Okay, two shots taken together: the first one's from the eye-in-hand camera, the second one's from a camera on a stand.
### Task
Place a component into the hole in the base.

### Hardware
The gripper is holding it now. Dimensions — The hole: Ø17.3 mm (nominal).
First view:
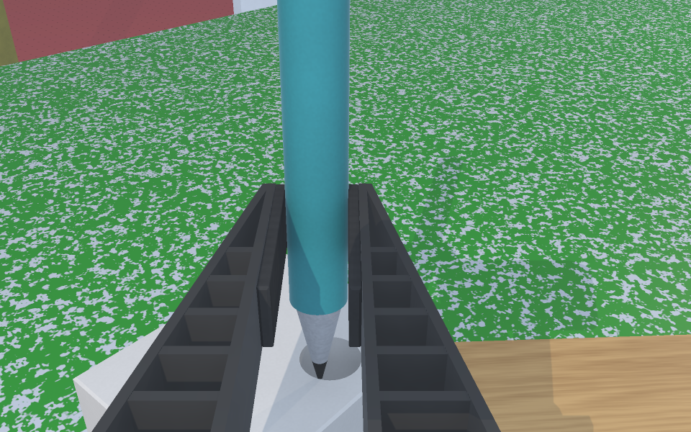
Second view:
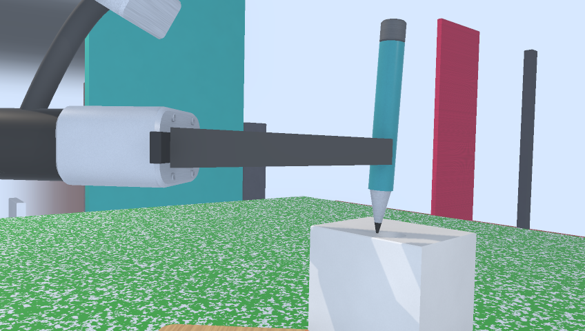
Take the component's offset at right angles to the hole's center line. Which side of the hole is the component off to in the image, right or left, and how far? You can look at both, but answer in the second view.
Left, 7.9 mm
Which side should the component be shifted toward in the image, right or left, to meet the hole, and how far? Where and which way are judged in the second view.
Right, 7.9 mm
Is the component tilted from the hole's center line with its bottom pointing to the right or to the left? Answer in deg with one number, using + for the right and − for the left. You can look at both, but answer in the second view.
-3
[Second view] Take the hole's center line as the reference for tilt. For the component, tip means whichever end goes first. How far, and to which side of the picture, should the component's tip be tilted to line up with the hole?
3° to the right
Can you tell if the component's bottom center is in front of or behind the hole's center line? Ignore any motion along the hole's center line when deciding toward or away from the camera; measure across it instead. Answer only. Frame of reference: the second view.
behind
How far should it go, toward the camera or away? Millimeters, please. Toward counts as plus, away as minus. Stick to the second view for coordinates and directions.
+1.9 mm
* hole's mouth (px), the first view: (330, 357)
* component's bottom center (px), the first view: (319, 377)
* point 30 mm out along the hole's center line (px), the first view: (329, 269)
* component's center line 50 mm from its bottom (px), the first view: (317, 211)
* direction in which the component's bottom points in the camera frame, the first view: [0.00, 0.88, 0.47]
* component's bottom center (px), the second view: (377, 233)
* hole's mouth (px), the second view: (390, 234)
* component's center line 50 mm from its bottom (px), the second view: (383, 148)
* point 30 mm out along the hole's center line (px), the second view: (392, 183)
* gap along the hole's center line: 0.02 cm
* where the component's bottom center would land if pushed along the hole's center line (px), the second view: (377, 233)
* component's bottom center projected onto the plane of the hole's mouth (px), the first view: (319, 377)
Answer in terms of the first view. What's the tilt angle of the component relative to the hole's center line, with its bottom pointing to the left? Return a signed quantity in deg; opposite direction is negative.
0
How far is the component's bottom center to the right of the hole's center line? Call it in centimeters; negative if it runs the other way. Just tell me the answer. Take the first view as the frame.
-0.30
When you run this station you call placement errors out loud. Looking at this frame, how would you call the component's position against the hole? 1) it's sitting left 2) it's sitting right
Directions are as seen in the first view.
1
